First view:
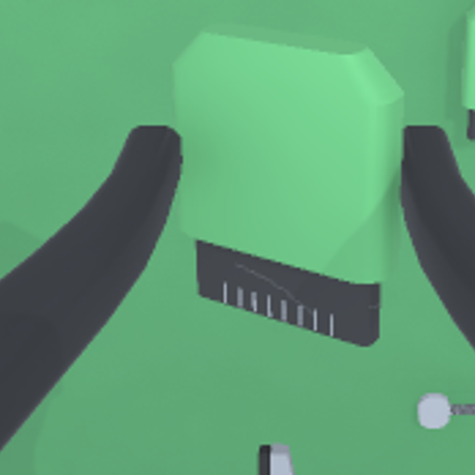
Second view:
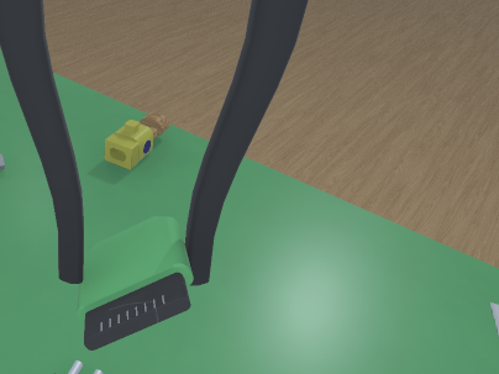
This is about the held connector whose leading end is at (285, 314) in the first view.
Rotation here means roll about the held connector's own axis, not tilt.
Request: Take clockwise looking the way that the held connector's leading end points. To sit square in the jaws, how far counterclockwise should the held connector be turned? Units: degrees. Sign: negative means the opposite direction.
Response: +30
